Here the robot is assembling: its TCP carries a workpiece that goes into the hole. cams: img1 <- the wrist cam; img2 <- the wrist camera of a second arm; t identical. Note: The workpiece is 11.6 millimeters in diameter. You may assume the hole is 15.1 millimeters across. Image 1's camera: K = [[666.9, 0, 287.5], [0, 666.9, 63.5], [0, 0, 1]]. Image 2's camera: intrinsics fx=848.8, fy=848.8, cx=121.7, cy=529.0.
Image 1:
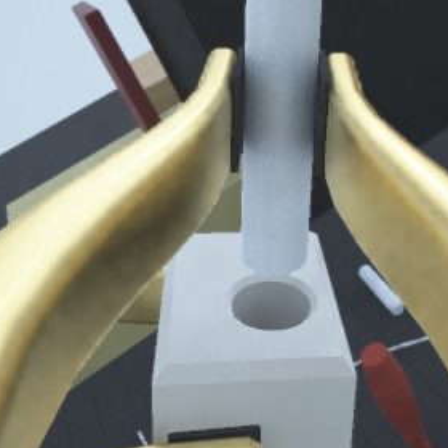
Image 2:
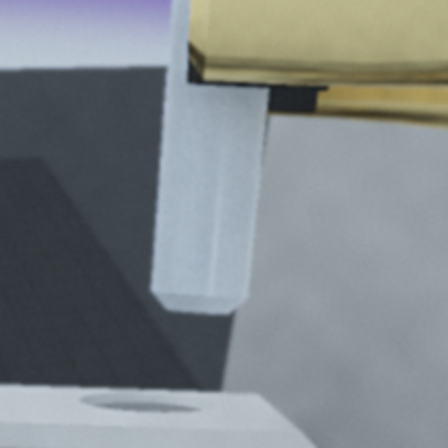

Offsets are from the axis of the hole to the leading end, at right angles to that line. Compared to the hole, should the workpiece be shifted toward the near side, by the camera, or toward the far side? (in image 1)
Toward the far side, 5.6 mm.
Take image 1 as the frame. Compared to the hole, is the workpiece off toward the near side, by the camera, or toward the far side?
Toward the near side, 5.6 mm.
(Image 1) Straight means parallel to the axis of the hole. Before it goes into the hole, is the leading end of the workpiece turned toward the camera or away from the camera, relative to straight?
away
